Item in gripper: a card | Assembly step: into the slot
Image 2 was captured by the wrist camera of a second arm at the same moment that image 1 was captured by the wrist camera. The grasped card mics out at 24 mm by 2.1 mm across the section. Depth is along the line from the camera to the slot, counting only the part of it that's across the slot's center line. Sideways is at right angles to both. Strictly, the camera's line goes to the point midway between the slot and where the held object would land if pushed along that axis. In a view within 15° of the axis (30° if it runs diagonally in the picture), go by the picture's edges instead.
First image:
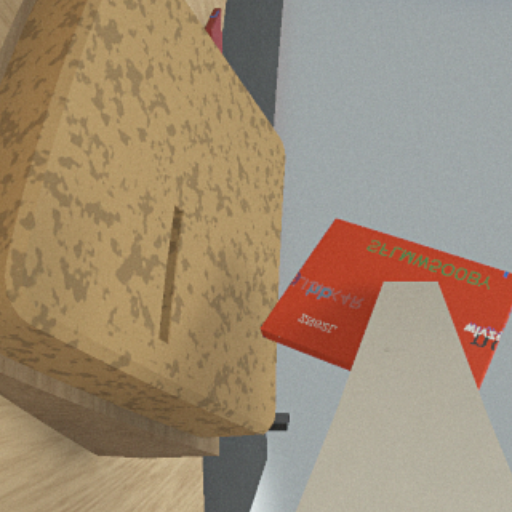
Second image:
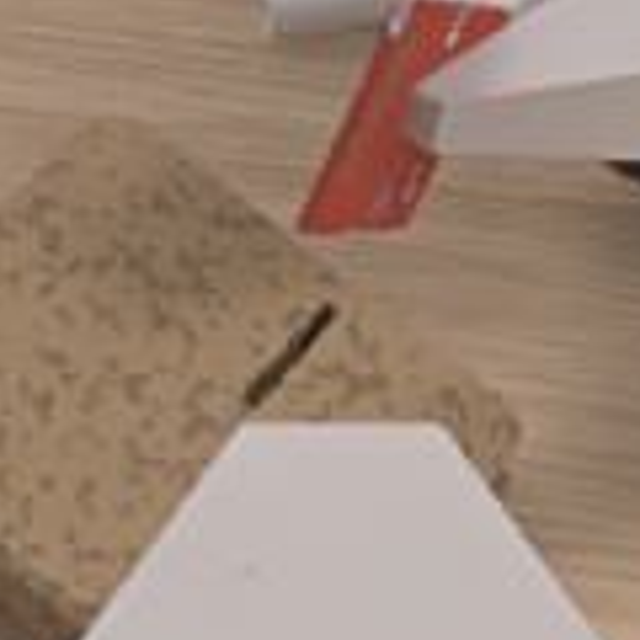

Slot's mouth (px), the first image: [171, 271]
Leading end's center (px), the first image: [300, 273]
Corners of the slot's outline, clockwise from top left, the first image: [175, 204], [183, 211], [168, 343], [159, 338]
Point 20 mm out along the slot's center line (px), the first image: [278, 252]
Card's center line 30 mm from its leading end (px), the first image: [485, 337]
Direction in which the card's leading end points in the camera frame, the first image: [-0.92, -0.30, 0.24]
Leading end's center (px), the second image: [350, 229]
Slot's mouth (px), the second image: [291, 353]
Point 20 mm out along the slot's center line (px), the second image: [341, 265]
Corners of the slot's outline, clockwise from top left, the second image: [326, 300], [340, 311], [255, 409], [239, 398]
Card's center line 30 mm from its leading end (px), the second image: [452, 18]
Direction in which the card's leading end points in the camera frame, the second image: [-0.43, 0.73, 0.53]
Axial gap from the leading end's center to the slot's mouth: 23.0 mm
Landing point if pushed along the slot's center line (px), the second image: [293, 332]
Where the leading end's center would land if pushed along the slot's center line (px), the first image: [175, 294]

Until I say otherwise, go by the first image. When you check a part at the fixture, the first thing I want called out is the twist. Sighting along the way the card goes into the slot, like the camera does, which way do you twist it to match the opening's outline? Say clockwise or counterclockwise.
counterclockwise

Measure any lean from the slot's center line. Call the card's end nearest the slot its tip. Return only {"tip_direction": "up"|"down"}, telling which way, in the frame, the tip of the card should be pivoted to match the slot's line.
{"tip_direction": "down"}

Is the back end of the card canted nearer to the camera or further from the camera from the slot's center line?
Nearer

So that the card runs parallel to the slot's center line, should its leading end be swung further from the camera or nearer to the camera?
Nearer

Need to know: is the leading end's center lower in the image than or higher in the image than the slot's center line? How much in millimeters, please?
Lower, 3.9 mm

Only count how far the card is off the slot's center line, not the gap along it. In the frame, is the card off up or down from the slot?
down
